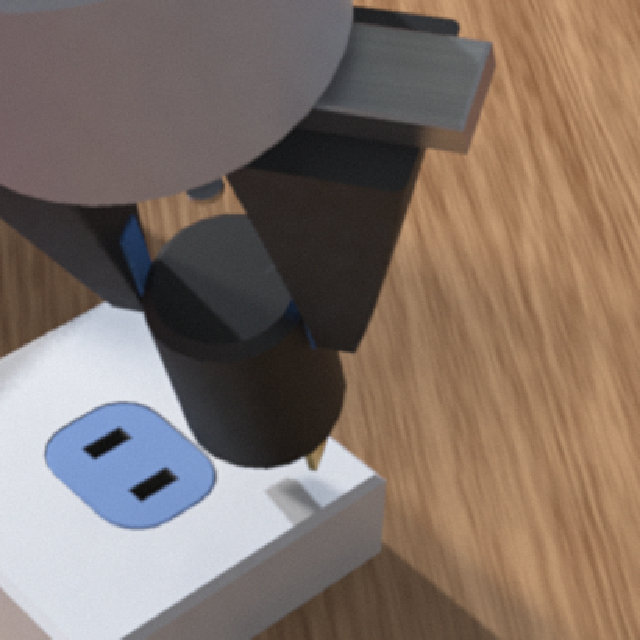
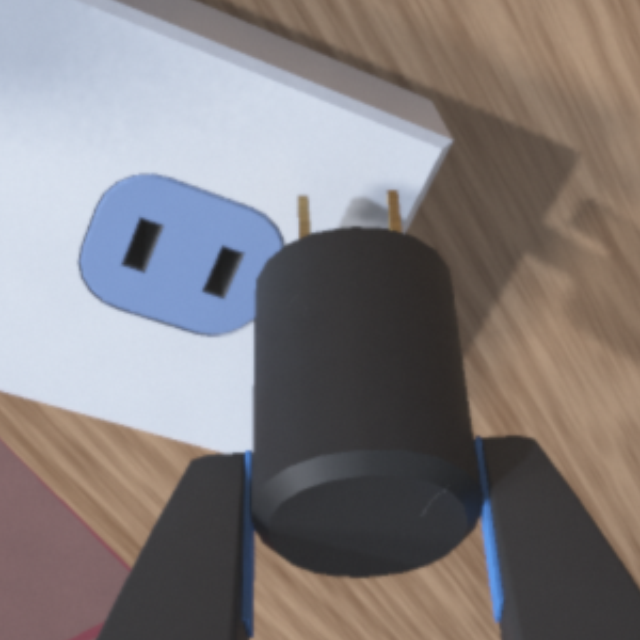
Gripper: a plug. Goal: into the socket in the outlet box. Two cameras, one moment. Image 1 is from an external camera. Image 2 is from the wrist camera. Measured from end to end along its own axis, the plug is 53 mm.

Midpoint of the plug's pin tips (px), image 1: [283, 448]
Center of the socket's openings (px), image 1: [130, 463]
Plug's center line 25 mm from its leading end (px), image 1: [257, 372]
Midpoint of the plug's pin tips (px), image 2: [348, 206]
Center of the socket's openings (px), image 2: [183, 259]
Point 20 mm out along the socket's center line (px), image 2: [182, 327]
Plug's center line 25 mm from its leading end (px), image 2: [356, 341]
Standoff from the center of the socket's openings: 5.4 mm
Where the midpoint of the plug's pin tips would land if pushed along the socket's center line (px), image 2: [344, 191]
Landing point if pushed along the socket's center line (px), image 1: [282, 470]
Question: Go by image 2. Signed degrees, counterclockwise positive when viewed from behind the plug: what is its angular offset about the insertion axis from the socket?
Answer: +29
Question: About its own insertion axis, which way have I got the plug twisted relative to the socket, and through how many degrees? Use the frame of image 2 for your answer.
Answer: Counterclockwise, through 29 degrees.
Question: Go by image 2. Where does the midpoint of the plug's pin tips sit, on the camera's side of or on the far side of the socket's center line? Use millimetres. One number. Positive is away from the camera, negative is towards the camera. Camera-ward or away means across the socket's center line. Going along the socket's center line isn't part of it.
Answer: -7.8
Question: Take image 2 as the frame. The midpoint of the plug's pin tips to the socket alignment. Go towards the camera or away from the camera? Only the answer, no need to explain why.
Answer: Away
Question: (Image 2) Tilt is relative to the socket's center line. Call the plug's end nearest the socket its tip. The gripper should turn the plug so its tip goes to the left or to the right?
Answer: So the tip goes to the left.
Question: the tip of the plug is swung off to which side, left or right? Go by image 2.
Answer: right
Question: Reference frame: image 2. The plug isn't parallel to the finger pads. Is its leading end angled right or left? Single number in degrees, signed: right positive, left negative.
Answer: 0
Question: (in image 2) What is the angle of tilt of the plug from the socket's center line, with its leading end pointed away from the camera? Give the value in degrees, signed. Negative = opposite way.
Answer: -19
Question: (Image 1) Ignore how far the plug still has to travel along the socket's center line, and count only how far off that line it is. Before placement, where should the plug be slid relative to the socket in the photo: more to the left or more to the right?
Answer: It should be slid more to the left.
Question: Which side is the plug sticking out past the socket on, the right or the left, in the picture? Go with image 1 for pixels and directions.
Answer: right
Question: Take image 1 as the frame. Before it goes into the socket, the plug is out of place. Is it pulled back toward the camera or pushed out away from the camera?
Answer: Pulled back
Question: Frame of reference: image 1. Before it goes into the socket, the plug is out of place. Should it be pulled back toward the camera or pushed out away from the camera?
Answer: Pushed out
